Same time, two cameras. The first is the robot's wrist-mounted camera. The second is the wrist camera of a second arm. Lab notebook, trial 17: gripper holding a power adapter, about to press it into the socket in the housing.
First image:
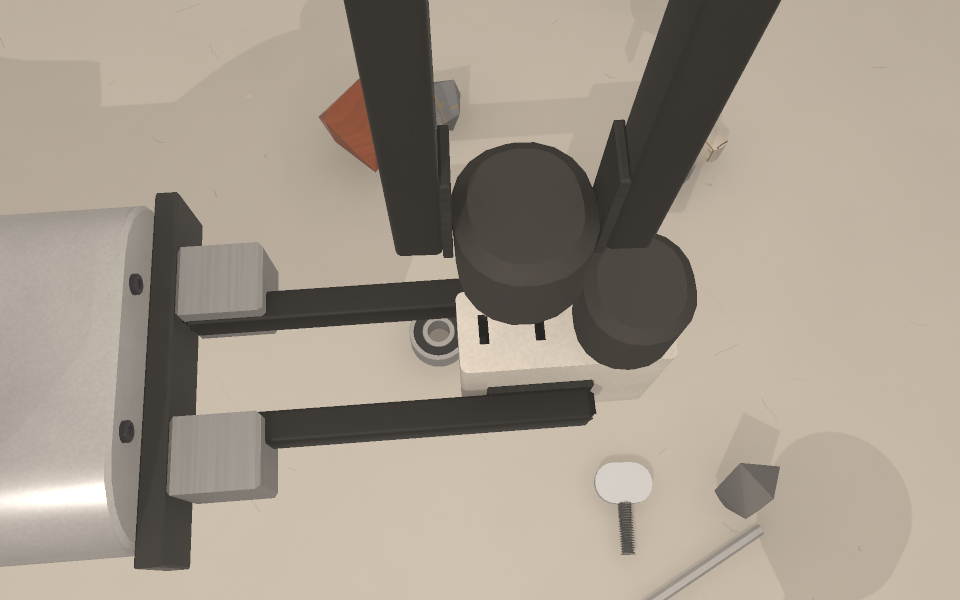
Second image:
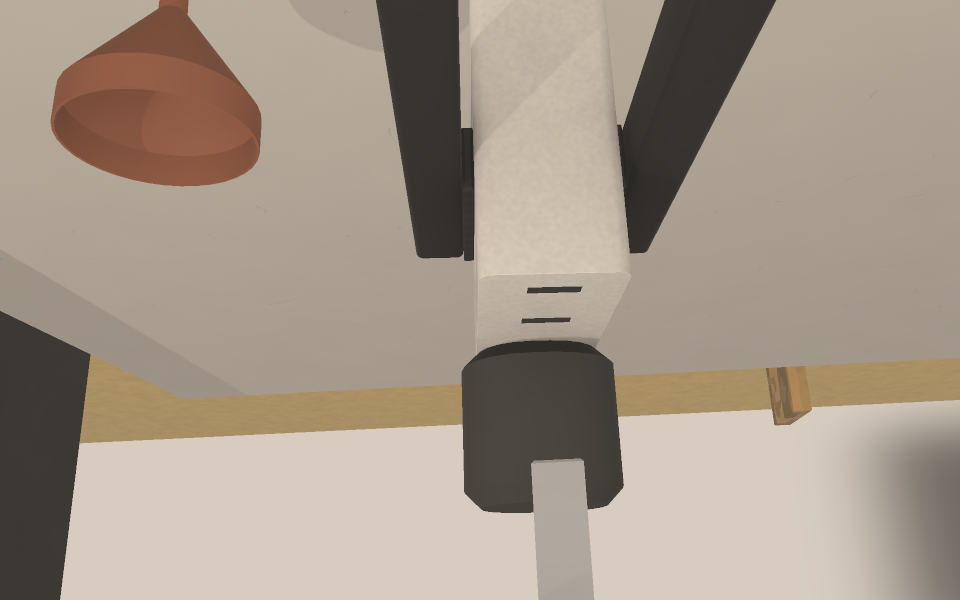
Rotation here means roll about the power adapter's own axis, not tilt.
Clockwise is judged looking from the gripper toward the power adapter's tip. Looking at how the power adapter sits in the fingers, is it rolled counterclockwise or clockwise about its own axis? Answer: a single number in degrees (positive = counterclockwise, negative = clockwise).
+8
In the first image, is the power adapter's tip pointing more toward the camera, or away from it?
away
